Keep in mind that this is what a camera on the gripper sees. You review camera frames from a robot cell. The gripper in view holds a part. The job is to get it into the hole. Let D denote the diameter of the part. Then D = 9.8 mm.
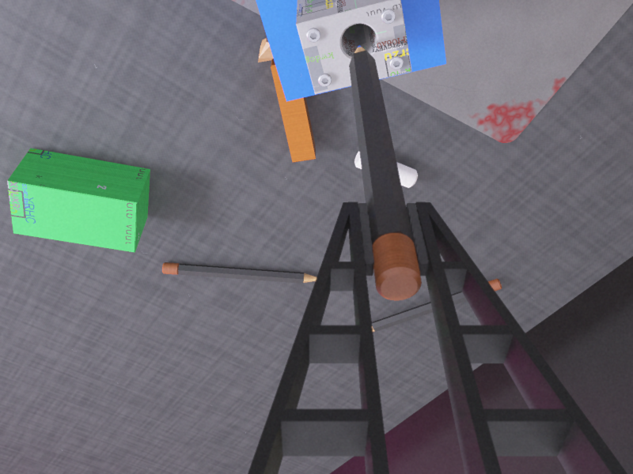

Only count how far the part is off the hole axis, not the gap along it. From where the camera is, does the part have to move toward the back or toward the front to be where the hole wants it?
front
